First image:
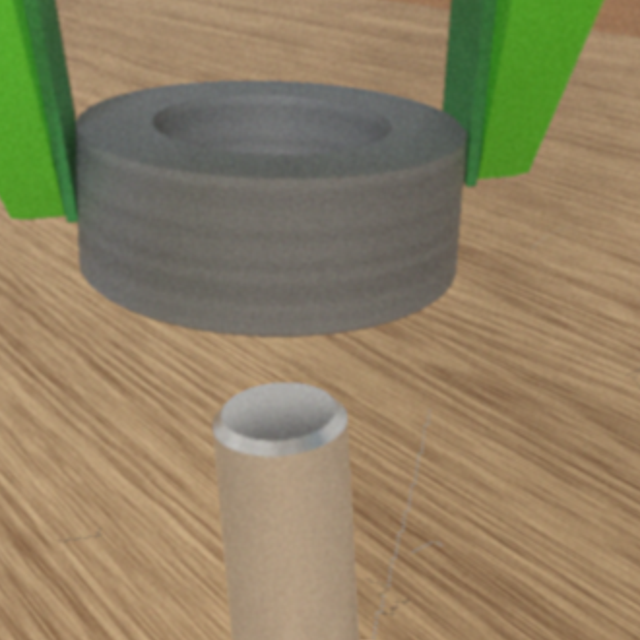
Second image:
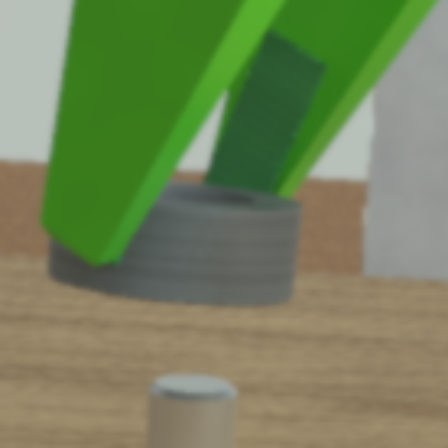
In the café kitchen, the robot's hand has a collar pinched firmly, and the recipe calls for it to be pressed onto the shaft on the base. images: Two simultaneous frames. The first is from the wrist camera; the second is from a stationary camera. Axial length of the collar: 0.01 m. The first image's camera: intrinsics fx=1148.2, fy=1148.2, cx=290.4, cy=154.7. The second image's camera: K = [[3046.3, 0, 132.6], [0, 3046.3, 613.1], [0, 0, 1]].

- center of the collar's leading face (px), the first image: (268, 259)
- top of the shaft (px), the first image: (278, 410)
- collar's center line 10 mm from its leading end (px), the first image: (271, 127)
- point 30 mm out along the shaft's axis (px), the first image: (249, 1)
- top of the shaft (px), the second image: (193, 383)
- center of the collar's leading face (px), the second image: (169, 286)
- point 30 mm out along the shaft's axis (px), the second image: (208, 113)
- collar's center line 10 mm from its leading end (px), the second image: (178, 196)
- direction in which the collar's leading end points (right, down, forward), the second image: [-0.09, 0.97, 0.23]
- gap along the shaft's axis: 1.03 cm
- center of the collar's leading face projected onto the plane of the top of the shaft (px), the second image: (165, 377)
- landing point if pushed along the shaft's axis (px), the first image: (277, 384)

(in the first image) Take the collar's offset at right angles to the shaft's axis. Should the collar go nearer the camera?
Yes

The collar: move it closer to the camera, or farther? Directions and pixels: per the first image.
Closer

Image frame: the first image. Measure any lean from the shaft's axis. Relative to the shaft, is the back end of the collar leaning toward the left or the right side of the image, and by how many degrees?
Toward the right side, 5 degrees

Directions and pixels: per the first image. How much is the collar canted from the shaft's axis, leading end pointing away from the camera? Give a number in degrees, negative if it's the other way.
-1
